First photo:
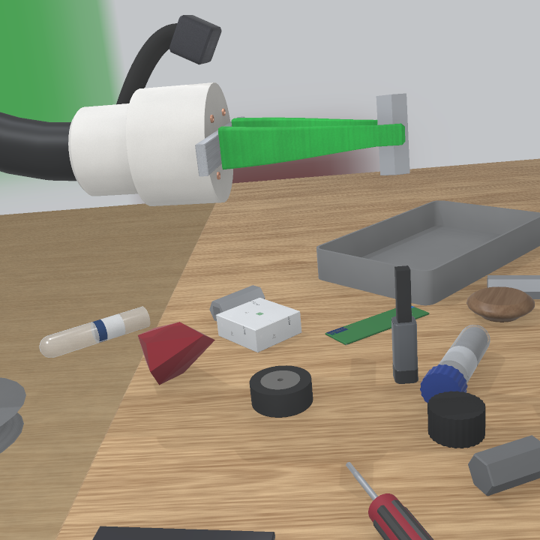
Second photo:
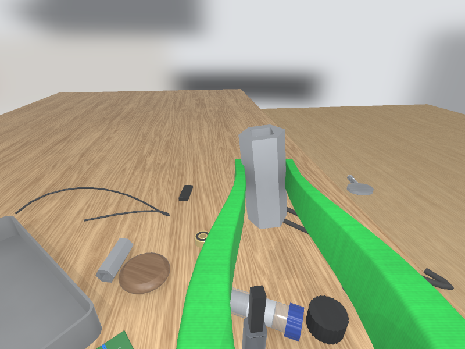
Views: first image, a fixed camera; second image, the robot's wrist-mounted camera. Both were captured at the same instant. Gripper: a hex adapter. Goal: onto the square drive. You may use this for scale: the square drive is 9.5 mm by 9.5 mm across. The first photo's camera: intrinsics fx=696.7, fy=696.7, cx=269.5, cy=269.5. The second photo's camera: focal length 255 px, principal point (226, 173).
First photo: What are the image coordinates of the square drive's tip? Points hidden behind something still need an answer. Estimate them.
(402, 268)
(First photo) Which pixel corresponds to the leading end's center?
(395, 173)
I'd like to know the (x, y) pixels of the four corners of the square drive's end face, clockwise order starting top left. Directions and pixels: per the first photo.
(394, 266), (408, 265), (410, 270), (396, 271)
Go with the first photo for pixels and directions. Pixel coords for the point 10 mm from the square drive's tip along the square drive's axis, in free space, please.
(401, 254)
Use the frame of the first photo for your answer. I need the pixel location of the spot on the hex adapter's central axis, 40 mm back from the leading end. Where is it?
(392, 110)
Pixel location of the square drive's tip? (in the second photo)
(258, 291)
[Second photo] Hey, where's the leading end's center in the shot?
(267, 217)
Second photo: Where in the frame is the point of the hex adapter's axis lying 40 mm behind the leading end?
(262, 150)
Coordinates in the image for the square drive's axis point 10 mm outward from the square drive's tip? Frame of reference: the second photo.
(259, 281)
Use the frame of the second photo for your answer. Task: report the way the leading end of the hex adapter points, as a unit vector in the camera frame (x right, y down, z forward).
[0.13, 0.87, 0.47]
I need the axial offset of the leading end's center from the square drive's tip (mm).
64.9 mm
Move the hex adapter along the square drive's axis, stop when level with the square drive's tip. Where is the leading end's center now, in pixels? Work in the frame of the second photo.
(260, 295)
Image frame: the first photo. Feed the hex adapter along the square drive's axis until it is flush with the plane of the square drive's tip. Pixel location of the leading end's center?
(398, 269)
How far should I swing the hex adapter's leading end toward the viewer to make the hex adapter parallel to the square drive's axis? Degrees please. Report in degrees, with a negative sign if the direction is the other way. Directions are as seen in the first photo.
-7
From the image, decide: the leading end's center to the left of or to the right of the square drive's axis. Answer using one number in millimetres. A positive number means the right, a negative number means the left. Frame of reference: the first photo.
-2.9
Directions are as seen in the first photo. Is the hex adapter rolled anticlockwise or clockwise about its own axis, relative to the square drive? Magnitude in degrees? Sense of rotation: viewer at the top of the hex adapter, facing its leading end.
clockwise, 8 deg
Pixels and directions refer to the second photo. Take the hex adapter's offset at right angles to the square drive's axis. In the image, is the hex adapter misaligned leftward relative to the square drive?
No
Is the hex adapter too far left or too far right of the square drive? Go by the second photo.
right
